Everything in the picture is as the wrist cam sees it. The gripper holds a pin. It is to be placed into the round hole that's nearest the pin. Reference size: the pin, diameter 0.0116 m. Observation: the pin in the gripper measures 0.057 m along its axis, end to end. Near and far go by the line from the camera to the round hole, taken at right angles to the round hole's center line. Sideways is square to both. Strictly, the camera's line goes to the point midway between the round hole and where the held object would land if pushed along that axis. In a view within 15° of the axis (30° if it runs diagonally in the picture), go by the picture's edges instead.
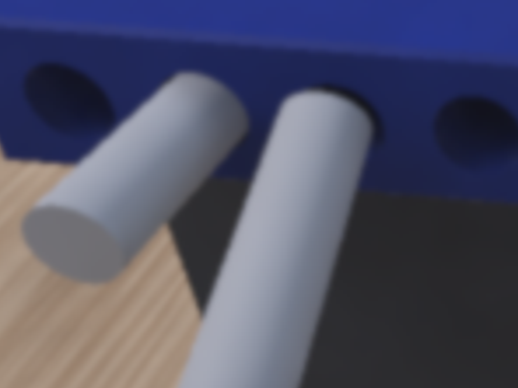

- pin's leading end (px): (327,121)
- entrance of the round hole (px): (339,124)
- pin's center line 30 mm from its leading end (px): (261,322)
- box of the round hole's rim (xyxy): [294, 84, 385, 162]
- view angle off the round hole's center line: 40.9 degrees
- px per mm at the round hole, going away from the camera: 5.6
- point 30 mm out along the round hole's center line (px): (232,267)
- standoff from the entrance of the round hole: 3.0 mm
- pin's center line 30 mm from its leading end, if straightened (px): (213,268)
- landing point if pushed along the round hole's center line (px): (336,110)

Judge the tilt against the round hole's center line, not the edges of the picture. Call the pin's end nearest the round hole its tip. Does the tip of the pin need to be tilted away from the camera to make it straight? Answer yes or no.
yes

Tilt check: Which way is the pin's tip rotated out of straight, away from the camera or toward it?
The tip is rotated 11.0° toward the camera.

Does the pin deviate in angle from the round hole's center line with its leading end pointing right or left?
left

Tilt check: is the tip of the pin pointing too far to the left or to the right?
left

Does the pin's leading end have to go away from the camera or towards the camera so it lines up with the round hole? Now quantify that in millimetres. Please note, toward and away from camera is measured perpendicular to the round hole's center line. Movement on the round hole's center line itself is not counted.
away, 1.7 mm

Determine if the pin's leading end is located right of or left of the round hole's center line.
left

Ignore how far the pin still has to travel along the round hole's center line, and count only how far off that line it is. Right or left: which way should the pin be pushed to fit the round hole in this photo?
It should be pushed to the right.
